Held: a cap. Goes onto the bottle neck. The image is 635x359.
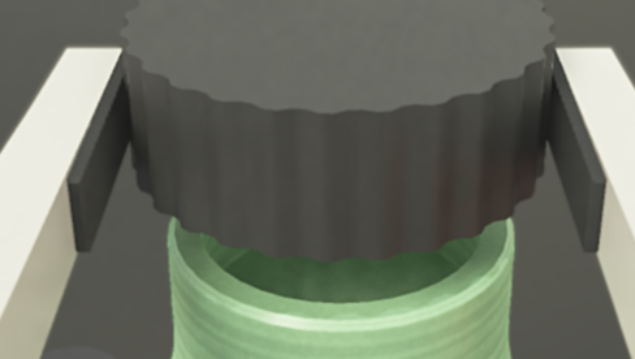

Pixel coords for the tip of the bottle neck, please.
(341, 218)
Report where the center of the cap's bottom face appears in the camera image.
(338, 146)
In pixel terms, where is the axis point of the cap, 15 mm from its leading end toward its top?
(338, 33)
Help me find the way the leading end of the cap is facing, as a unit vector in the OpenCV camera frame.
[0.00, 0.91, 0.41]
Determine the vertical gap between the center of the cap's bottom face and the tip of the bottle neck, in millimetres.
9 mm
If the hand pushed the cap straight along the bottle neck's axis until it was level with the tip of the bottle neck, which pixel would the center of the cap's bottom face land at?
(339, 210)
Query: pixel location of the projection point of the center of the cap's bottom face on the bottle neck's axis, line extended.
(341, 154)
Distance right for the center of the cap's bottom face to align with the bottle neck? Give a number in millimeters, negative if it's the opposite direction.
0
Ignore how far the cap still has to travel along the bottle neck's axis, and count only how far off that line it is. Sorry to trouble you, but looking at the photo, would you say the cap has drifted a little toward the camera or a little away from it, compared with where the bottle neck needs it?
away
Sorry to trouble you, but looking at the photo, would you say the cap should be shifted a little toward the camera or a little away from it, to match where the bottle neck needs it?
toward
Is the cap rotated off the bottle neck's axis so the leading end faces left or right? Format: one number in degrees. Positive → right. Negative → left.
0
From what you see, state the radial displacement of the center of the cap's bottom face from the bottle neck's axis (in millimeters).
2 mm
